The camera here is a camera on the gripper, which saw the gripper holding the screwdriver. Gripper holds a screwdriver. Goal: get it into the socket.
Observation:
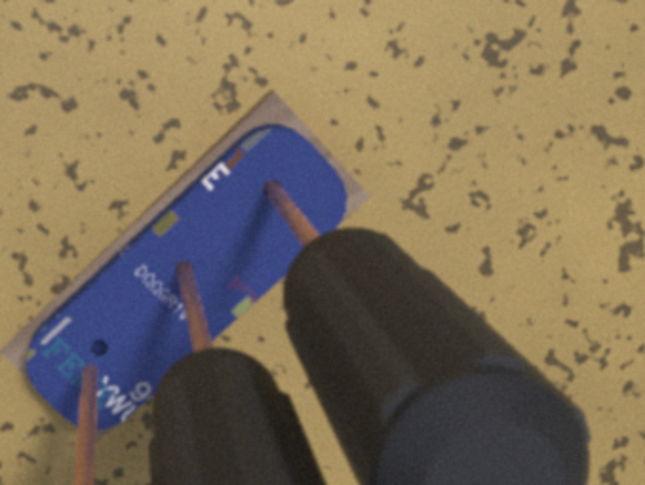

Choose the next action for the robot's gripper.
Twist the screwdriver 7.1° clockwise, as seen from its tail end. Shift the screwdriver 1.5 mm right and 1.7 mm towards the camera. Then push it straight in.
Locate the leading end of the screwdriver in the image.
(90, 371)
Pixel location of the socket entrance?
(99, 347)
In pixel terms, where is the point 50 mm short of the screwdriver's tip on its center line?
(84, 467)
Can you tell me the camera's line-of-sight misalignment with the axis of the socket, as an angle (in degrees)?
16.8°
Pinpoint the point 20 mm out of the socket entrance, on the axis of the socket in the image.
(98, 379)
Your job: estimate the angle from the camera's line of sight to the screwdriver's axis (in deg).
16.8°
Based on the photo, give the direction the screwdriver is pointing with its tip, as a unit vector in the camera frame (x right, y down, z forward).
[0.00, -0.25, 0.97]
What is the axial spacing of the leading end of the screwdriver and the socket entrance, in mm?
10.0 mm
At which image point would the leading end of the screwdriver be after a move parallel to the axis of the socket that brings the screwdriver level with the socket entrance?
(91, 355)
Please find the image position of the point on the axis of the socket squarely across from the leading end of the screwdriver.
(98, 363)
